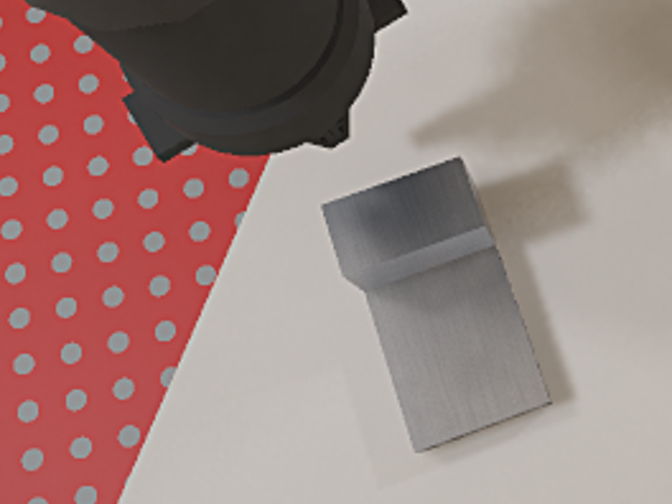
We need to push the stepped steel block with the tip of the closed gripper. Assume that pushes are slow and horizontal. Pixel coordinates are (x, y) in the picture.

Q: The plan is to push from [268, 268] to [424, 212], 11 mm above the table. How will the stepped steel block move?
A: It slides, and turns clockwise by about 40° (seen from above).
